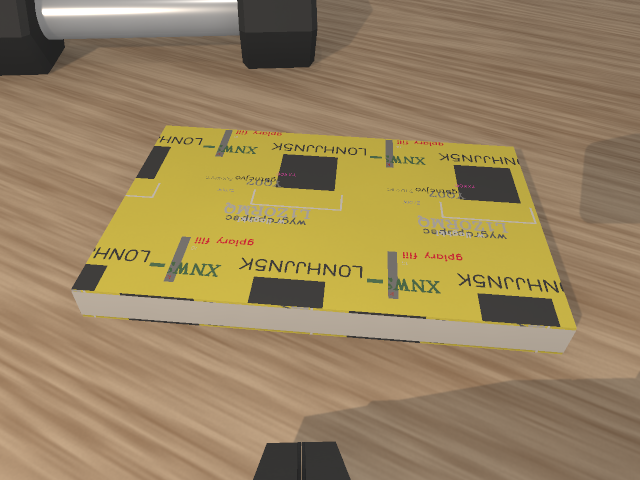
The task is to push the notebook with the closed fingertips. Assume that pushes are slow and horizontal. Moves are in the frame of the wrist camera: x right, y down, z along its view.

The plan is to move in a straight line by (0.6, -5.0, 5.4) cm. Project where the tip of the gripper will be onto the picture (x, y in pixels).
(323, 243)

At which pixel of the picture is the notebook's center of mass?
(328, 219)

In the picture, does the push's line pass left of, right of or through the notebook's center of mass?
Through it

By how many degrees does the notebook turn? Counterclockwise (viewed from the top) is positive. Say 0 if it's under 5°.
0

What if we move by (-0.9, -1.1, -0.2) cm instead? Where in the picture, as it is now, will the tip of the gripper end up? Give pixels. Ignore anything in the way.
(260, 418)

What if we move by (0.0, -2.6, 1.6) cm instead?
(303, 334)
